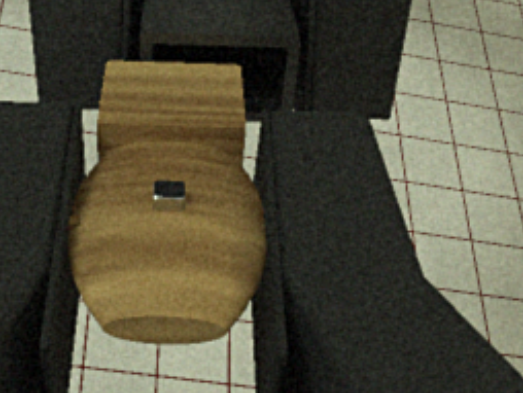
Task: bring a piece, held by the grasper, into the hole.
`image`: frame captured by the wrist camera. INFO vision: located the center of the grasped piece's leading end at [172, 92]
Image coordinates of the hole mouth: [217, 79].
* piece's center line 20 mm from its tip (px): [169, 196]
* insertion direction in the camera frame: [0.02, -0.59, 0.81]
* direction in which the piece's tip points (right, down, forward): [0.02, -0.59, 0.81]
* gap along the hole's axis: 1.8 mm
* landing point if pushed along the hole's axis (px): [172, 84]
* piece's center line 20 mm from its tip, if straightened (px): [169, 196]
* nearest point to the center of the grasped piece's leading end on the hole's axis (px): [218, 86]

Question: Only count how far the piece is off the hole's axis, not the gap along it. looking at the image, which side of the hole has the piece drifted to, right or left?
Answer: left

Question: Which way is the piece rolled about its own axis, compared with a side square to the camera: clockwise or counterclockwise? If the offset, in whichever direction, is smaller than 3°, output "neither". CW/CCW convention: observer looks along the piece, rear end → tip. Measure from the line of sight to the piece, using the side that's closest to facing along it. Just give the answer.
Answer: neither

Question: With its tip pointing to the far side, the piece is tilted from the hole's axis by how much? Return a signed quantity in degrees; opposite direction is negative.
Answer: 0.0

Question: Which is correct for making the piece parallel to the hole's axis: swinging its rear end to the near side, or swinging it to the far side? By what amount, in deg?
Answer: 0.0°

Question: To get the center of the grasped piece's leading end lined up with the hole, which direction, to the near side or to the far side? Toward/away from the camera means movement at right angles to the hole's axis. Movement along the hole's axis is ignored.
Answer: near side
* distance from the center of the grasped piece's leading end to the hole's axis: 5.0 mm
